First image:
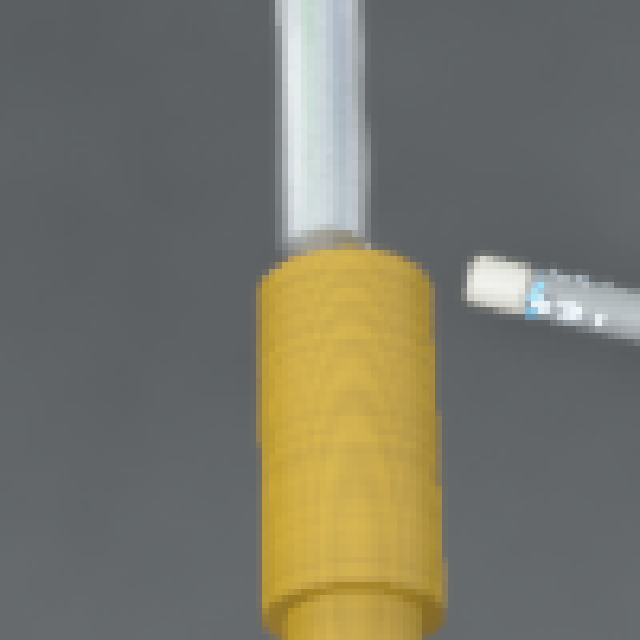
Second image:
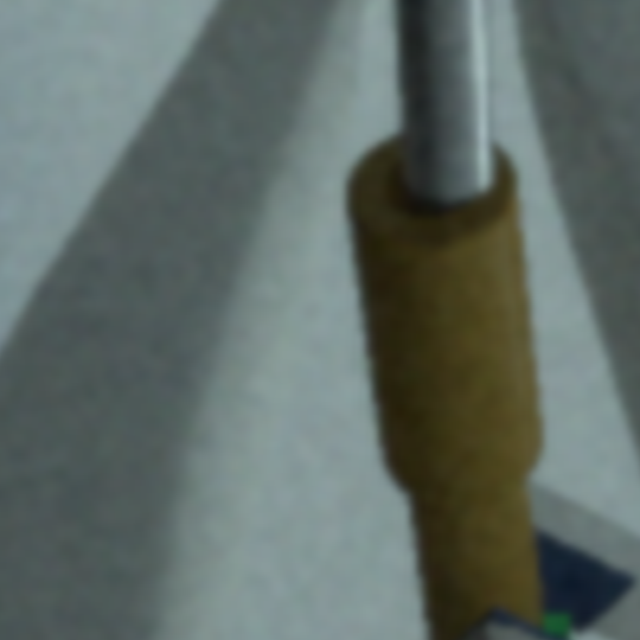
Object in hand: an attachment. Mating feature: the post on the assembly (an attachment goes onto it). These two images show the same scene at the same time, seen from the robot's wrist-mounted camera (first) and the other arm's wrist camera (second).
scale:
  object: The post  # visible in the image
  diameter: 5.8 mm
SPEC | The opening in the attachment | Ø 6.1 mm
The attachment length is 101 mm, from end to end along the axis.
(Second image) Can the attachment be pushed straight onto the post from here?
No. Swing the attachment's back end 3 degrees to the left, pivoting on its leading end. Move the attachment 1.2 mm to the right and 1.2 mm nearer to the camera. Then guide it straight on.
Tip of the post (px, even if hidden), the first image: (324, 264)
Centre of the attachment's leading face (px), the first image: (345, 288)
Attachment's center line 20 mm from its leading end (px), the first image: (353, 572)
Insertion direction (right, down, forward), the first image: [-0.02, -0.92, 0.39]
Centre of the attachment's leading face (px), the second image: (430, 183)
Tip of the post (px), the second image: (448, 181)
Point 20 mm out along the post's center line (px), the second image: (458, 412)
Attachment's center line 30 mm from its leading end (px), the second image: (470, 513)
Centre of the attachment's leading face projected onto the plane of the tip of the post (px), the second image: (429, 168)
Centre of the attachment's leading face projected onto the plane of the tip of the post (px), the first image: (344, 271)
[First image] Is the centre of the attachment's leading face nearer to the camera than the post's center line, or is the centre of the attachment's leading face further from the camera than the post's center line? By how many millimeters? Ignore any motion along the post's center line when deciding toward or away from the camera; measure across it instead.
Further, 1.1 mm
